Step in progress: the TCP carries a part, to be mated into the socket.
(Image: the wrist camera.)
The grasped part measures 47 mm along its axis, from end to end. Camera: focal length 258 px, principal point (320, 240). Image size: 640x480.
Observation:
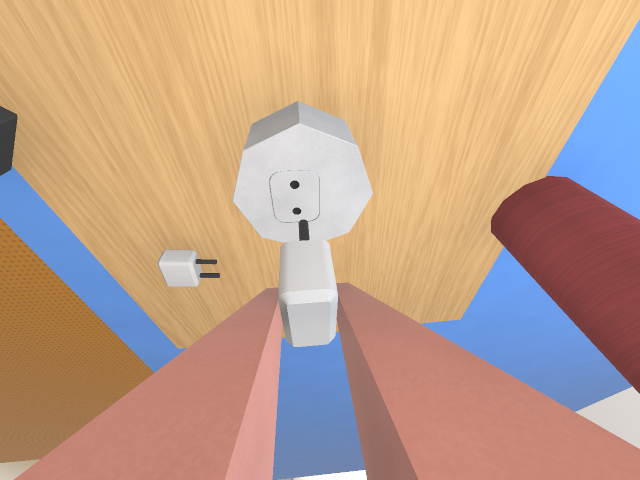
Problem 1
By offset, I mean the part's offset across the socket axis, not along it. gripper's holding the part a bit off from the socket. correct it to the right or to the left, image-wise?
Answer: to the left
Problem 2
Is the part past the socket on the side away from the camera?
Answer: No
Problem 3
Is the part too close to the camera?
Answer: Yes.
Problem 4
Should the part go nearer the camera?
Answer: No
